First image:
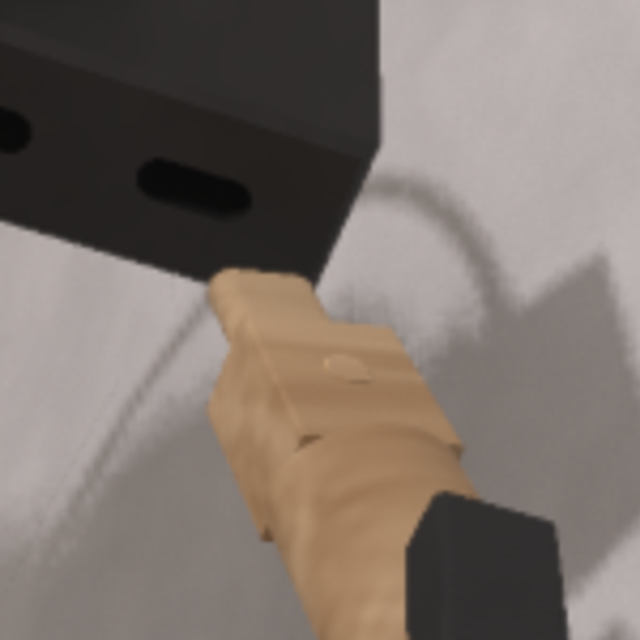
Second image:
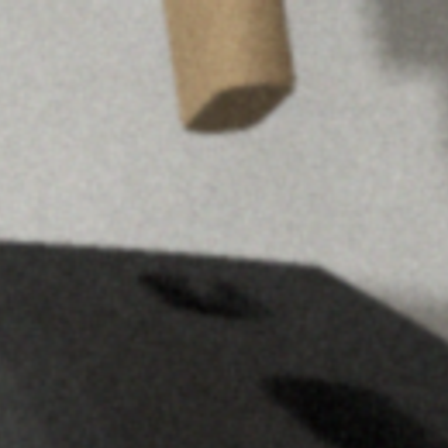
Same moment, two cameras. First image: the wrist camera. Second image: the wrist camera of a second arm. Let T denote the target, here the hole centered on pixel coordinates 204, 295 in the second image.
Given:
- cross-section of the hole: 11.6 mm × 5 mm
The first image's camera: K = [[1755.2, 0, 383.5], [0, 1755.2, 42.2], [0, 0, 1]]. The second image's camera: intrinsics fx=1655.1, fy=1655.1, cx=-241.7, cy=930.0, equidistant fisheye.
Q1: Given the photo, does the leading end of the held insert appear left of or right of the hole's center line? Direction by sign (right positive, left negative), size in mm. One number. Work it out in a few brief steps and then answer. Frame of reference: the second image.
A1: Tip at [237, 110], hole at [204, 295]
Gap along the axis ≈ 8.3 mm
Pushed straight in, it lands at [223, 271]
Its miss has a component of 17.1 px right
Scale that way ≈ 20.84 px/mm
Offset = 17.1 / 20.84 = 0.8 mm
Answer: 0.8
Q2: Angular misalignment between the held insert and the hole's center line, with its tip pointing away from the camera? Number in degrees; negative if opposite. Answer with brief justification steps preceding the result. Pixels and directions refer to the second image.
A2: If it were straight, the held insert would be seen about 87° from end-on
It's seen about 104° from end-on
Its back end leans 104 - 87 = 17° away from the camera, so its tip points towards the camera
Answer: -17
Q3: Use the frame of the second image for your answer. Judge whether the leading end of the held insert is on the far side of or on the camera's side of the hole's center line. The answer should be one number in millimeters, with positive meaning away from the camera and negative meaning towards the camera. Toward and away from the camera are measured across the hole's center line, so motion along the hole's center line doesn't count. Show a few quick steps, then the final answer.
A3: The second image: tip at [237, 110], hole at [204, 295]
The first image: tip at [259, 290], hole at [194, 190]
Let g be the gap along the axis, d the offset away from the second image's camera, and s the offset to the right in the second image
s ≈ 0.8 mm
In the second image it looks 9.6 mm out along the axis: 0.99 g + 0.16 d = 9.6
In the first image it looks 7.5 mm across the axis (right is positive): 0.91 d - 0.42 s = 7.5
Solving: g = 8.3 mm, d = 8.6 mm
Answer: 8.6
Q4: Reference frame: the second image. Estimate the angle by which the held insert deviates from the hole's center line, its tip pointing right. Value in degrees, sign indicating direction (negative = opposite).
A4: 12
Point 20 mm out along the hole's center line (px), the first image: [173, 318]
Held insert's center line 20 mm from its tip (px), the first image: [327, 423]
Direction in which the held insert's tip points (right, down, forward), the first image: [-0.35, -0.45, 0.82]
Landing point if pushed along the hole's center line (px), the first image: [264, 239]
